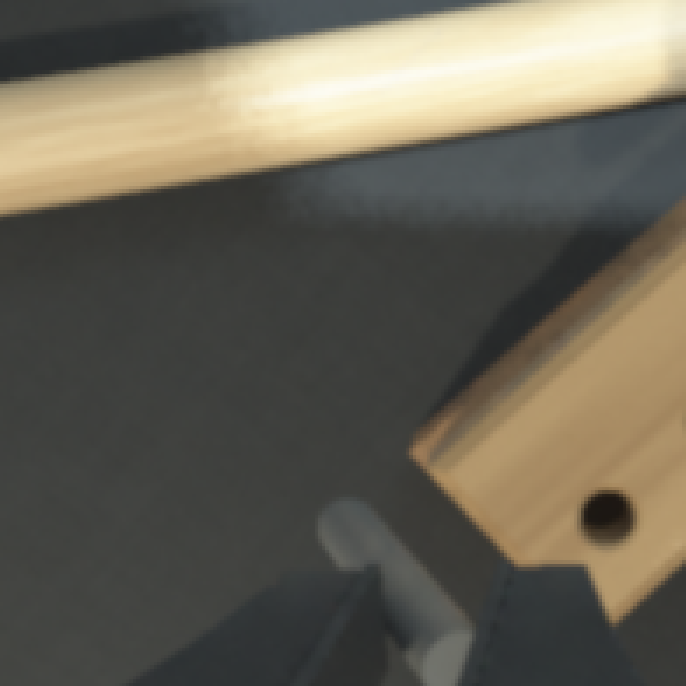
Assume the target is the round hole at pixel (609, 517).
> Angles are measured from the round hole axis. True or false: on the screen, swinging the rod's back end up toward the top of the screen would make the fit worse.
False
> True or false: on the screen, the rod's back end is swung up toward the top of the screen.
False
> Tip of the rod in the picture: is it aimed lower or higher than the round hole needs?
higher
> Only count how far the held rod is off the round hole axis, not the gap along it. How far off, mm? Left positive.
23.5 mm
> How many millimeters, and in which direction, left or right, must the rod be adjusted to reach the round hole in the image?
23.5 mm, right
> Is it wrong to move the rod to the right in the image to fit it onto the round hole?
No
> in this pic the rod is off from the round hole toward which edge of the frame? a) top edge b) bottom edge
a
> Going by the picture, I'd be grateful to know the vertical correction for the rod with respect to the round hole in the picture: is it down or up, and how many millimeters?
Down, 1.6 mm
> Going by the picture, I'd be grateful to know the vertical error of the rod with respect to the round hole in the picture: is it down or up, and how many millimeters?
Up, 1.6 mm
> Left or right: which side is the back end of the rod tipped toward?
Right
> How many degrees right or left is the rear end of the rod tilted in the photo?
13.8° right.
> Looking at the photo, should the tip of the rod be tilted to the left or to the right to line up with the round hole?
To the right.
